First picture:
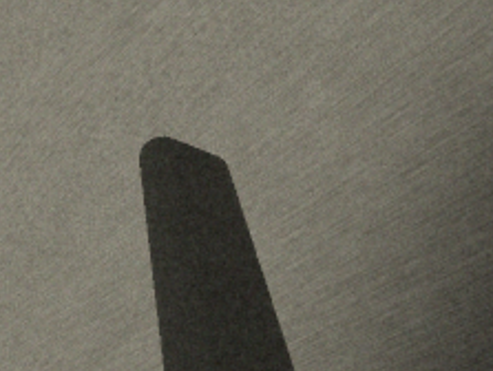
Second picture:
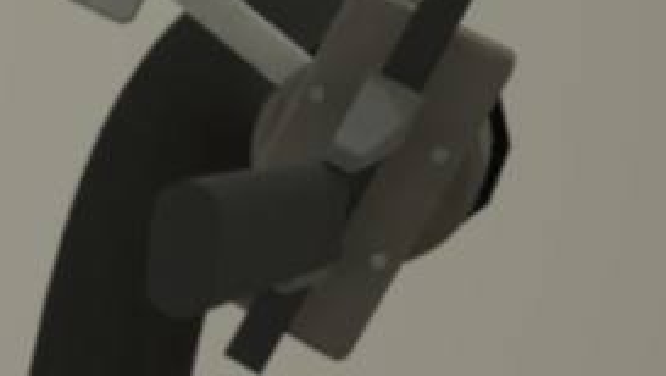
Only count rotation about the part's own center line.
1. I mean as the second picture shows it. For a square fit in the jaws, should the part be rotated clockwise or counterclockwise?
Clockwise
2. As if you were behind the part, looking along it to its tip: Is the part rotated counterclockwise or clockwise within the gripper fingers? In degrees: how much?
23° clockwise
